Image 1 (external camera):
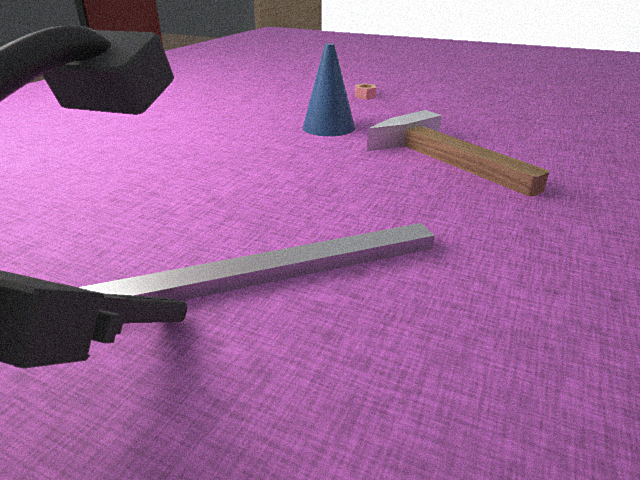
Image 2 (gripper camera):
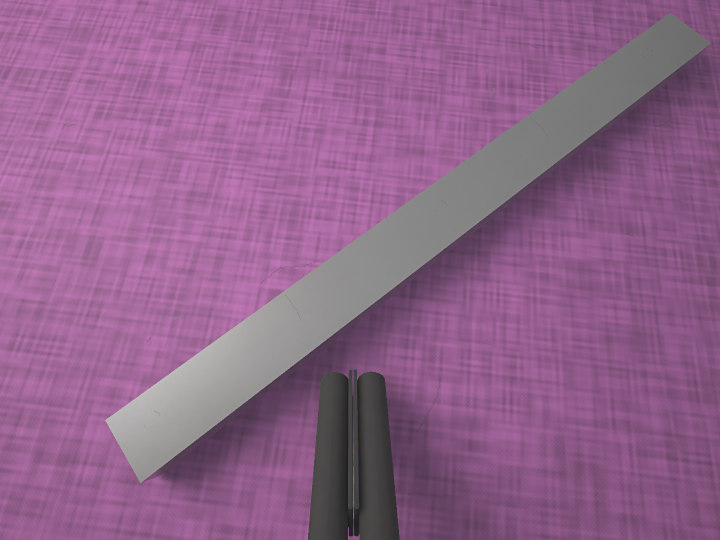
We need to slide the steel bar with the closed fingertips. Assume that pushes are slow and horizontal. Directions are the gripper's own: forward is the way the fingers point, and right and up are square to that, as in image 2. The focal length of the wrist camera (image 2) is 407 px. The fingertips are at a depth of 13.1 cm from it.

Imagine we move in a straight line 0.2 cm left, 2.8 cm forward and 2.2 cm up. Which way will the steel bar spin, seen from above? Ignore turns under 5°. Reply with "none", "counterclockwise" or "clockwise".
clockwise
